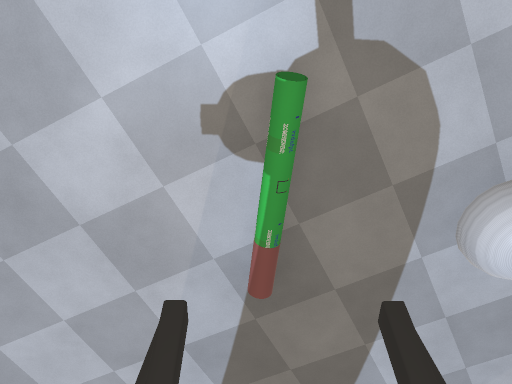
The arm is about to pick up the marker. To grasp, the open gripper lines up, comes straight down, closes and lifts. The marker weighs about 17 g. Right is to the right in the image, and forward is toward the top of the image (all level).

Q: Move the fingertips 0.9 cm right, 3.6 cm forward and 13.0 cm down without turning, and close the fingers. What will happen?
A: The fingers miss it, and close on air.

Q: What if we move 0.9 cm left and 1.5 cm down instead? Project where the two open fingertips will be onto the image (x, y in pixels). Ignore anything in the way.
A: (163, 273) and (336, 274)

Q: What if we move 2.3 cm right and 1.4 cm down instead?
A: (269, 276) and (443, 277)

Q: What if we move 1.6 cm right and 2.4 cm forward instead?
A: (245, 236) and (456, 238)

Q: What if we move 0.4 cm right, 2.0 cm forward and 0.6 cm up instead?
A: (196, 269) and (414, 270)

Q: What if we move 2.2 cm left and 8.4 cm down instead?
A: (158, 168) and (279, 169)

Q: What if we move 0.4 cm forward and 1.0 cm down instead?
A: (190, 276) and (372, 277)
